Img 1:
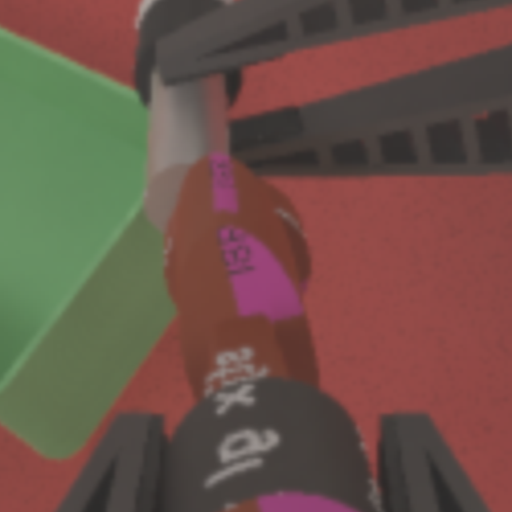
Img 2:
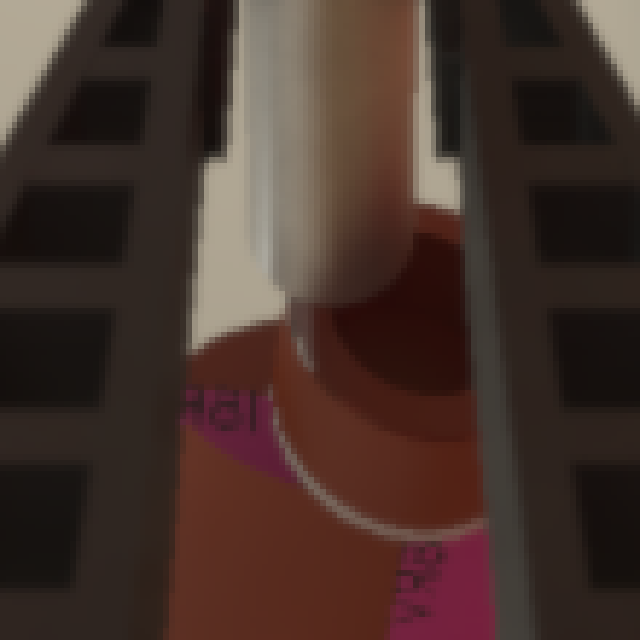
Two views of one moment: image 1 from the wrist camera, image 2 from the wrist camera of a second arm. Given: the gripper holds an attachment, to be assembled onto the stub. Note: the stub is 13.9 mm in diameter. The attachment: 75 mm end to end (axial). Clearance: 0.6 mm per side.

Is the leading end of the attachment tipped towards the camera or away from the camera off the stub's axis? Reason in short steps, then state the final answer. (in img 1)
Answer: If it were straight, the attachment would be seen about 34° from end-on
It's seen about 26° from end-on
Its tail end leans 34 - 26 = 8° towards the camera, so its leading end points away from the camera
So: away
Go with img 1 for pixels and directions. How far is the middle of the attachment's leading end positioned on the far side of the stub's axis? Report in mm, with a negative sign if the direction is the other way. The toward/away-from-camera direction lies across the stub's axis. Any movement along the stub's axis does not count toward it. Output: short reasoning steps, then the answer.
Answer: Img 1: leading end at x=234, y=239, stub at x=188, y=201
Img 2: leading end at x=421, y=308, stub at x=331, y=228
Let g be the gap along the axis, d the offset away from img 1's camera, and s the offset to the right in img 1
s ≈ 7.0 mm
In img 1 it looks 5.9 mm out along the axis: 0.54 g + 0.84 d - 0.03 s = 5.9
In img 2 it looks 5.6 mm out along the axis: 0.66 g - 0.16 d + 0.74 s = 5.6
Solving: g = 2.1 mm, d = 5.9 mm
So: 5.9
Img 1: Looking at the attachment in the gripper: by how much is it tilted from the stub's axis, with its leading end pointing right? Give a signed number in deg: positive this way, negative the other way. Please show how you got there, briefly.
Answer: Leading end at x=234, y=239
50 mm back along its center line: x=260, y=434
If it were straight, that would be at x=249, y=485
The difference has a component of 11.8 px right
At about 8.59 px/mm, that's 11.8 / 8.59 = 1.4 mm
Its tail end leans asin(1.4 / 50) = 2° that way, so its leading end points left
So: -2
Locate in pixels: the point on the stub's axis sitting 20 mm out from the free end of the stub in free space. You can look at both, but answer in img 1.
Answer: x=188, y=279
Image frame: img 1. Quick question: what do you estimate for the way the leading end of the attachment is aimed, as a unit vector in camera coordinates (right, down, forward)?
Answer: [-0.09, -0.23, 0.97]
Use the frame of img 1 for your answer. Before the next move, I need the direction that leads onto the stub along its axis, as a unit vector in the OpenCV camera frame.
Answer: [-0.06, -0.36, 0.93]
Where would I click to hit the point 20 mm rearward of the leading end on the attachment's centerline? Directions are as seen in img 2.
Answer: x=386, y=497
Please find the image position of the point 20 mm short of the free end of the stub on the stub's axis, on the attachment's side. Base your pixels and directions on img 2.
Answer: x=331, y=402
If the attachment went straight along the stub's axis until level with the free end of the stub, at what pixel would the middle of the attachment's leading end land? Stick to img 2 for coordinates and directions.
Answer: x=421, y=289
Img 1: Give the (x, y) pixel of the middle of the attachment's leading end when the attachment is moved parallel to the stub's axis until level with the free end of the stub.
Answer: x=233, y=231
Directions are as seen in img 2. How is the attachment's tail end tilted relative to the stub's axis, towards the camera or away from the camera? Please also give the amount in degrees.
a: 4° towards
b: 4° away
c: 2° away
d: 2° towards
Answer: a
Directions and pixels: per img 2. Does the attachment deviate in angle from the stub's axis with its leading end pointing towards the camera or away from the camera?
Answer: away
